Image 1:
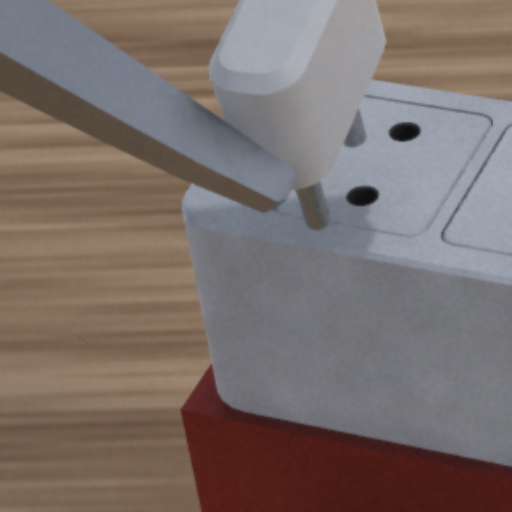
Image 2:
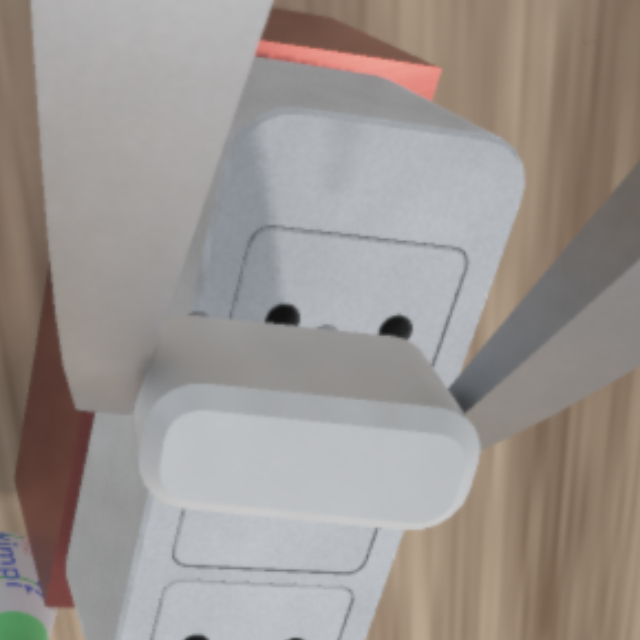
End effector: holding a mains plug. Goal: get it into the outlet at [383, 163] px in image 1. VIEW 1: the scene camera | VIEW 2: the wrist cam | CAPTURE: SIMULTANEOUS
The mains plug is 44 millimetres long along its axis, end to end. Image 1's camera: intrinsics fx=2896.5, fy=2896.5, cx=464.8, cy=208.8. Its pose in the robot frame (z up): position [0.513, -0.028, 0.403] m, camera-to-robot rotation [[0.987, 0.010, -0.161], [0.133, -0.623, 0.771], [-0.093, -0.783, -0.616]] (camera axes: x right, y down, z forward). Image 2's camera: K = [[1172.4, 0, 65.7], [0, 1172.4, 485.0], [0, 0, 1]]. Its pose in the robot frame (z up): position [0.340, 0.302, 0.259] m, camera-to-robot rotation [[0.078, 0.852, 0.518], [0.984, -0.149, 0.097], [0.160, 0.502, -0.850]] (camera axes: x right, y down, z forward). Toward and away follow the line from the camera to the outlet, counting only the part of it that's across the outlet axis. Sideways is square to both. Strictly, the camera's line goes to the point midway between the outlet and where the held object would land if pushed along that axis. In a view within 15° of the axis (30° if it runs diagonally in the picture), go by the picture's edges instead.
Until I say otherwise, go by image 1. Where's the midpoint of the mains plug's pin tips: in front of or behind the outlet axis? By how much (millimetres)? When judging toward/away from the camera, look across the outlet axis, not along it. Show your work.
Image 1: tip at [337, 180], outlet at [383, 163]
Image 2: tip at [261, 330], outlet at [339, 326]
Let g be the gap along the axis, d the offset away from image 1's camera, and s the offset to the right in image 1
s ≈ -8.4 mm
In image 1 it looks -1.8 mm out along the axis: 0.8 g + 0.6 d + 0.01 s = -1.8
In image 2 it looks -8.6 mm across the axis (right is positive): 0.9 d - 0.43 s = -8.6
Solving: g = 8.0 mm, d = -13.6 mm
So: In front, 13.6 mm
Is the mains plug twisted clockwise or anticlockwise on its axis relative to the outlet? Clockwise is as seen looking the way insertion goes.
Anticlockwise
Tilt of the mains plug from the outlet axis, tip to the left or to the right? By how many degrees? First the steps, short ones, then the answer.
Tip at [337, 180]
30 mm back along its center line: [300, 56]
If it were straight, that would be at [314, 35]
The difference has a component of 17.1 px to the left
At about 6.16 px/mm, that's 17.1 / 6.16 = 2.8 mm
Its rear end leans asin(2.8 / 30) = 5° that way, so its tip points to the right
So: Right, 5°
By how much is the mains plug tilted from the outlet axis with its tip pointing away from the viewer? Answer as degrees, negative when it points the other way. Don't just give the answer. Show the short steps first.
If it were straight, the mains plug would be seen about 53° from end-on
It's seen about 44° from end-on
Its rear end leans 53 - 44 = 9° toward the viewer, so its tip points away from the viewer
So: +9
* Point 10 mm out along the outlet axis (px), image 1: [377, 117]
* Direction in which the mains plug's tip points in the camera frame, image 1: [0.17, 0.66, 0.73]
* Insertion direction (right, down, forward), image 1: [0.09, 0.78, 0.62]
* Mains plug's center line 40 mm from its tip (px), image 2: [306, 453]
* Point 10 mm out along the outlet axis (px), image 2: [363, 352]
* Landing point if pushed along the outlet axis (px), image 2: [245, 310]
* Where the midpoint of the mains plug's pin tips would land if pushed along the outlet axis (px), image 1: [342, 217]
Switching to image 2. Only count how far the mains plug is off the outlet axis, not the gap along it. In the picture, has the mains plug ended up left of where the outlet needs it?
Yes
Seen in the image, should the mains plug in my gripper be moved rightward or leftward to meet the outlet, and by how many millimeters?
Rightward, 9.2 mm
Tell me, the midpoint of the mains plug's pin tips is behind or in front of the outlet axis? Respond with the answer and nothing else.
In front
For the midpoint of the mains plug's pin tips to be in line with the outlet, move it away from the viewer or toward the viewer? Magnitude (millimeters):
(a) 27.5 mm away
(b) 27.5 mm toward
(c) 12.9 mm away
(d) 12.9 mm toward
c
